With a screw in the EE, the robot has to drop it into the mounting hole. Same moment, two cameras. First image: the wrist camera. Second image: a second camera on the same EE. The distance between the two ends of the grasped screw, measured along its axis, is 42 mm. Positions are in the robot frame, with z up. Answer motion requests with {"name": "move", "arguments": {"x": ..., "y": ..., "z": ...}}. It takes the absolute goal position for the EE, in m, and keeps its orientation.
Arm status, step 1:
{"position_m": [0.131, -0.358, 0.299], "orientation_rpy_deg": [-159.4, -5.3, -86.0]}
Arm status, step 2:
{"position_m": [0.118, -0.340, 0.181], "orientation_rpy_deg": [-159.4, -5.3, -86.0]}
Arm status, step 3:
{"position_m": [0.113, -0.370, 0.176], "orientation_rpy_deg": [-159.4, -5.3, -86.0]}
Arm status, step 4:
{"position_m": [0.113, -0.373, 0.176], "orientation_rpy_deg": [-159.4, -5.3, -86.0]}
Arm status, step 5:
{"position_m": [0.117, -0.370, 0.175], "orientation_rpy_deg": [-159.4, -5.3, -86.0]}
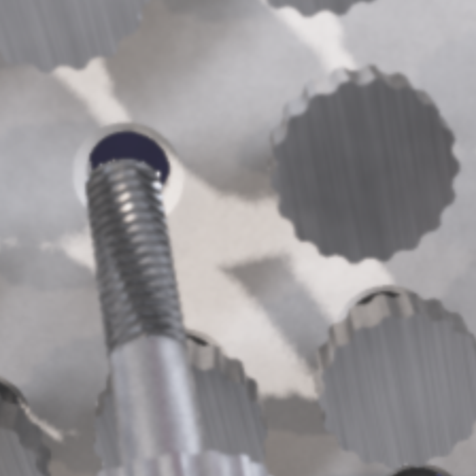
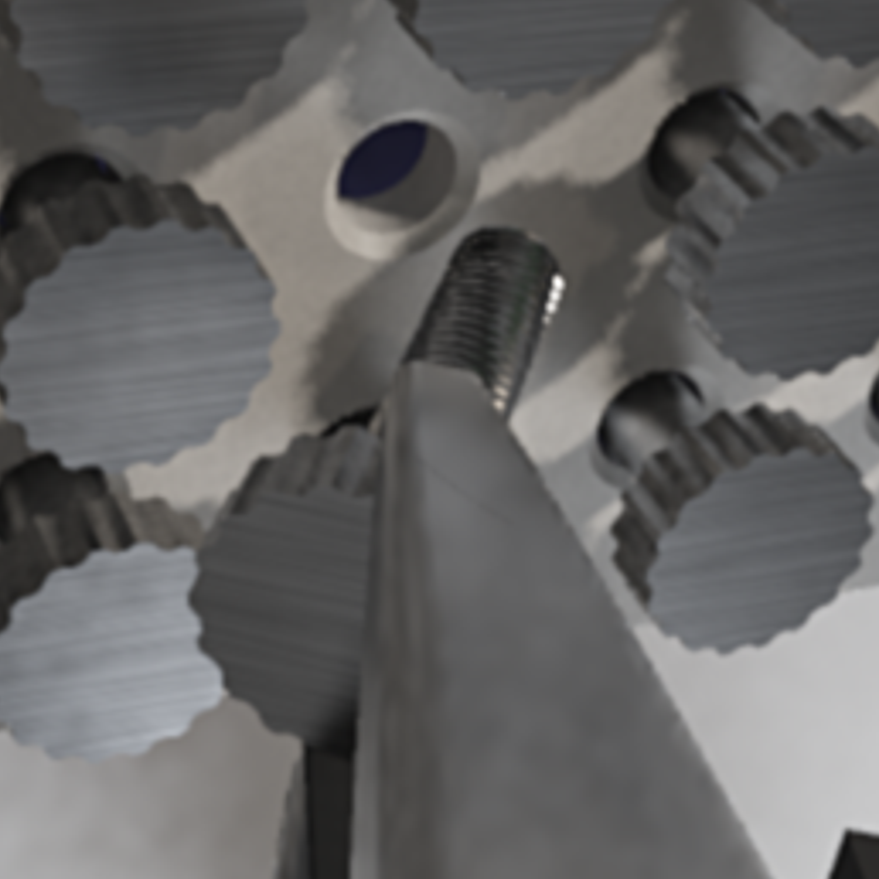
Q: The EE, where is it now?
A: [0.117, -0.370, 0.175]

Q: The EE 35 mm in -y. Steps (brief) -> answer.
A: Now at [0.117, -0.370, 0.175]
Move by [0.000, -0.035, 0.000]
x: 0.117 + 0.000 = 0.117
y: -0.370 - 0.035 = -0.405
z: 0.175 + 0.000 = 0.175
Answer: {"name": "move", "arguments": {"x": 0.117, "y": -0.405, "z": 0.175}}

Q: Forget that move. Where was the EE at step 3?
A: [0.113, -0.370, 0.176]
